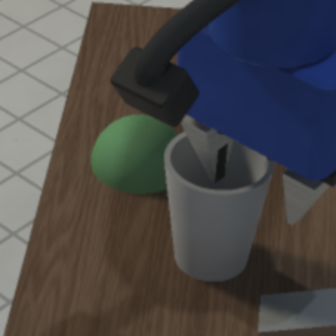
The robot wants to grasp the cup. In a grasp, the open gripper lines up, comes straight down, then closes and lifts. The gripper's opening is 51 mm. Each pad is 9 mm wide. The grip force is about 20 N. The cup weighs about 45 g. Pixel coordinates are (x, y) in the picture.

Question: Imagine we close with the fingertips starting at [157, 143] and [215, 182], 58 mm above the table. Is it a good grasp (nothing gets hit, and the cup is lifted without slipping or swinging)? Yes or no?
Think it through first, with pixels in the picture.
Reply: Way in: clear.
The fingers overlap it by 20 mm from their tips.
Width at the pads: 5 mm
Once gripped, the pads press on it head-on.
Weight: about 45 g
Center of mass: [214, 211], 29 mm horizontally from the middle of where it's gripped
The pads can hold that.
Answer: Yes
